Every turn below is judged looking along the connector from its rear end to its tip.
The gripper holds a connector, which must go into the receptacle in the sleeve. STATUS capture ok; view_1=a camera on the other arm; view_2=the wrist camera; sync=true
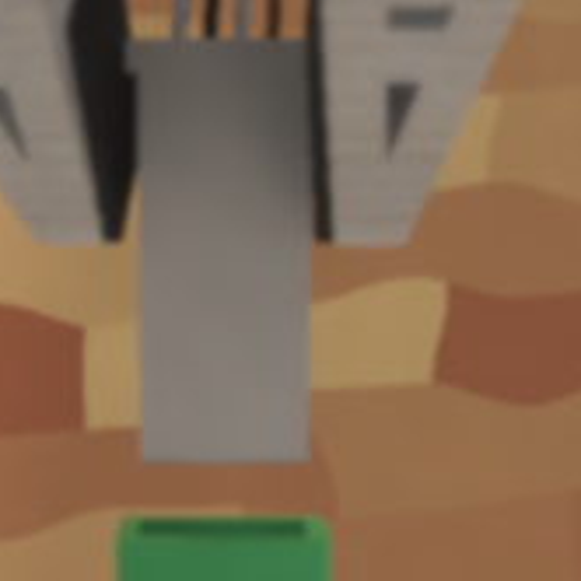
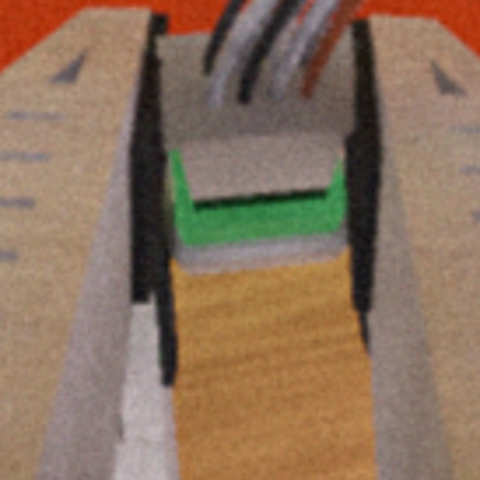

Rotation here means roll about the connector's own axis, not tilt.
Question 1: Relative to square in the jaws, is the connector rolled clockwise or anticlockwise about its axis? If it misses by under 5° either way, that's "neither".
Anticlockwise
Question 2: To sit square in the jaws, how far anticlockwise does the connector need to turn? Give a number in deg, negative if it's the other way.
-7.2
